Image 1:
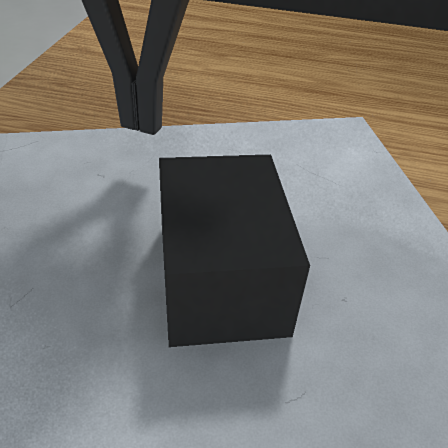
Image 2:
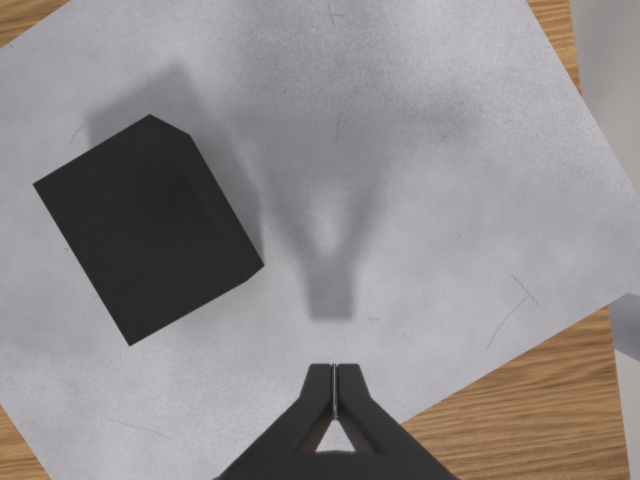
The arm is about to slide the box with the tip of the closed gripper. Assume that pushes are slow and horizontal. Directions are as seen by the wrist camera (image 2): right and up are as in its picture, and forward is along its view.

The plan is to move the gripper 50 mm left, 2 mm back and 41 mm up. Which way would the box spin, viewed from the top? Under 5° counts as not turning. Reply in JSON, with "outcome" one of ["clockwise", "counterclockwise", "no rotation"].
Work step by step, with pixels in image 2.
The push goes from (334, 375) to (204, 271).
In image 2, it goes mostly left.
The center of mass is at (162, 229). Projected to the push's height, it's at (156, 230).
The push's line passes through the center of mass.
Pushing left, through the center of mass, slides it with almost no turn.
Answer: {"outcome": "no rotation"}
